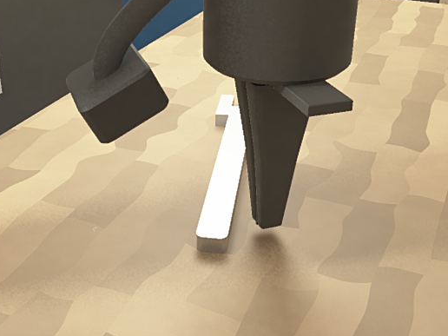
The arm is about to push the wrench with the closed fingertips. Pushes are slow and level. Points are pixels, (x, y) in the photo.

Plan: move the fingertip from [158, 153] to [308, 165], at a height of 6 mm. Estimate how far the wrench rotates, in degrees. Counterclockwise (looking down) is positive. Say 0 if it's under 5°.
33
